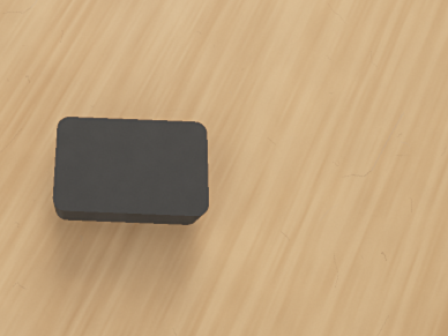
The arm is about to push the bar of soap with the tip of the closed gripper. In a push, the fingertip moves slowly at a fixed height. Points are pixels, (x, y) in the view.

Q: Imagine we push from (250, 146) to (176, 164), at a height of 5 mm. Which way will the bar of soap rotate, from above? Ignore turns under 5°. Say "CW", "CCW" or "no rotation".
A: no rotation
